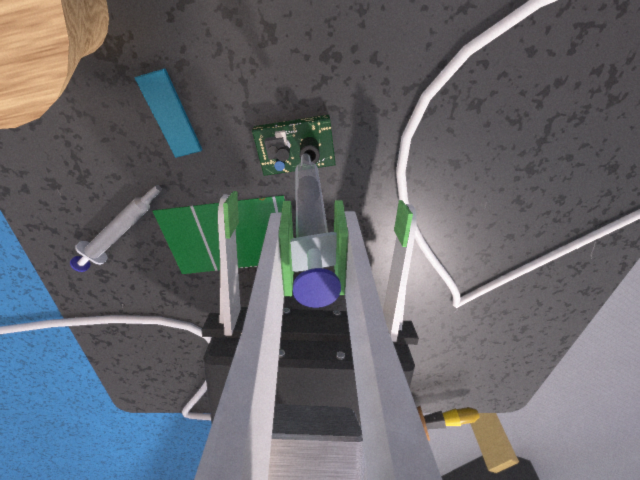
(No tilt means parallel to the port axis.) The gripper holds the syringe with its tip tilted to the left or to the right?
The tip is tilted to the left.
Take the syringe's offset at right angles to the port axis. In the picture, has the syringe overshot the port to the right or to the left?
It has overshot to the left.
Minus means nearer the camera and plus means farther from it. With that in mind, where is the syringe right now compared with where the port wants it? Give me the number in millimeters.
-3 mm
